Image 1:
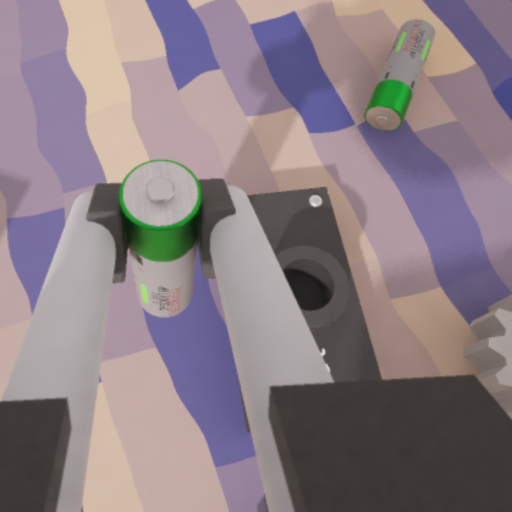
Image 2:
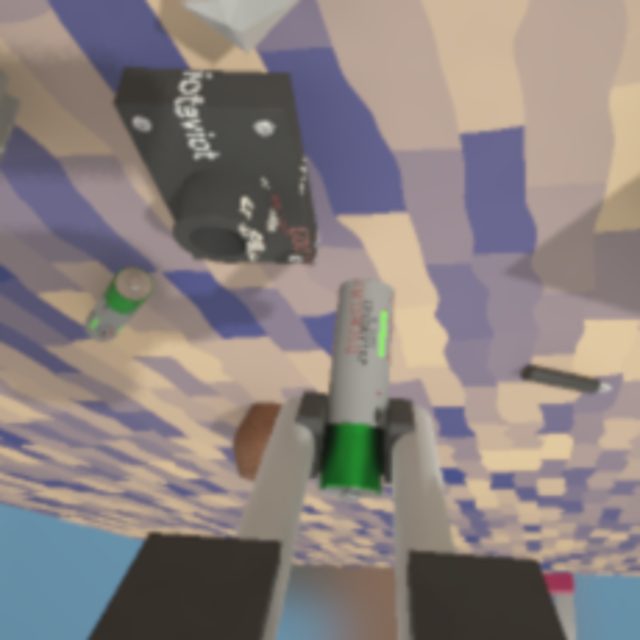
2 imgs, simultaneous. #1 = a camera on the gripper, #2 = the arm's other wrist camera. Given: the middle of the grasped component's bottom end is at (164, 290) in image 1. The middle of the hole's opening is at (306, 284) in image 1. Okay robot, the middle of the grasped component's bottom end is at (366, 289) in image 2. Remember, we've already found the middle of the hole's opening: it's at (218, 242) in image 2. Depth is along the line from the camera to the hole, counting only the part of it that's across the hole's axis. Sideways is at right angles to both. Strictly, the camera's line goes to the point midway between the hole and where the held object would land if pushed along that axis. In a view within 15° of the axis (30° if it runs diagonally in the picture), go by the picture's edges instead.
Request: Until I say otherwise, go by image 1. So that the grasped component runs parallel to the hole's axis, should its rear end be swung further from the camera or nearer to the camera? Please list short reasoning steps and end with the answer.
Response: If it were straight, the grasped component would be seen about 17° from end-on
It's seen about 19° from end-on
Its rear end leans 19 - 17 = 2° further from the camera, so its tip points nearer to the camera
So: nearer

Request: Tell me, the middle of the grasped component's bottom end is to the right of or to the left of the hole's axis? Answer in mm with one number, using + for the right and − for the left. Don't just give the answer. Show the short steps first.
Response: Tip at (164, 290), hole at (306, 284)
Gap along the axis ≈ 12.9 mm
Pushed straight in, it lands at (165, 304)
Its miss has a component of 127.1 px to the left
Scale that way ≈ 3.6 px/mm
Offset = 127.1 / 3.6 = 35.3 mm
So: -35.3

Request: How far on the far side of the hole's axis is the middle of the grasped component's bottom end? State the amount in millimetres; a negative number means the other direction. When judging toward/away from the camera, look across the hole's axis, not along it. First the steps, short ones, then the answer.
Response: Image 1: tip at (164, 290), hole at (306, 284)
Image 2: tip at (366, 289), hole at (218, 242)
Let g be the gap along the axis, d the offset away from image 1's camera, and s the offset to the right in image 1
s ≈ -35.3 mm
In image 1 it looks -22.3 mm out along the axis: 0.38 g + 0.88 d + 0.28 s = -22.3
In image 2 it looks 4.5 mm out along the axis: 0.87 g + 0.49 d - 0.08 s = 4.5
Solving: g = 13.0 mm, d = -19.7 mm
So: -19.7
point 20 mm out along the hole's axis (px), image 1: (324, 259)
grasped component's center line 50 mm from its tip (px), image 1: (160, 192)
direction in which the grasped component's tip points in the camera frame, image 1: [-0.01, 0.49, 0.87]
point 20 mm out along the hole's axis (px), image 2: (205, 309)
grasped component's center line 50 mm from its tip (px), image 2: (349, 493)
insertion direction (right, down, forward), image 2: [0.05, -0.88, 0.47]
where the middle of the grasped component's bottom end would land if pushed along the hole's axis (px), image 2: (370, 246)
